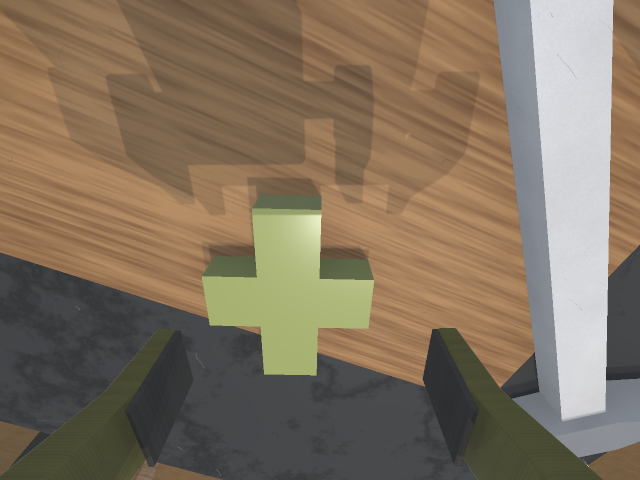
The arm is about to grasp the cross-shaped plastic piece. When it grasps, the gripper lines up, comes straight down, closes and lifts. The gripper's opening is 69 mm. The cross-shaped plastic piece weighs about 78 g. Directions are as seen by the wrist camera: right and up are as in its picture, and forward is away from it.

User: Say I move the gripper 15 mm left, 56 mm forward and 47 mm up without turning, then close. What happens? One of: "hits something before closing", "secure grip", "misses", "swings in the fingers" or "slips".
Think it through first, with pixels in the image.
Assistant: Open fingertips: (209, 211) and (353, 210)
Their height above the table: 4 mm
Way in: clear.
The fingers overlap it by 16 mm from their tips.
Width at the pads: 29 mm
Once gripped, the pads press on it head-on.
Weight: about 78 g
Center of mass: (290, 291), 43 mm horizontally from the middle of where it's gripped
The pads can hold that.
Answer: secure grip

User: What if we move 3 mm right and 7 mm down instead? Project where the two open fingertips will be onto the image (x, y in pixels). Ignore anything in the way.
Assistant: (200, 379) and (438, 378)

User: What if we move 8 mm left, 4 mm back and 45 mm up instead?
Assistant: (152, 198) and (402, 196)
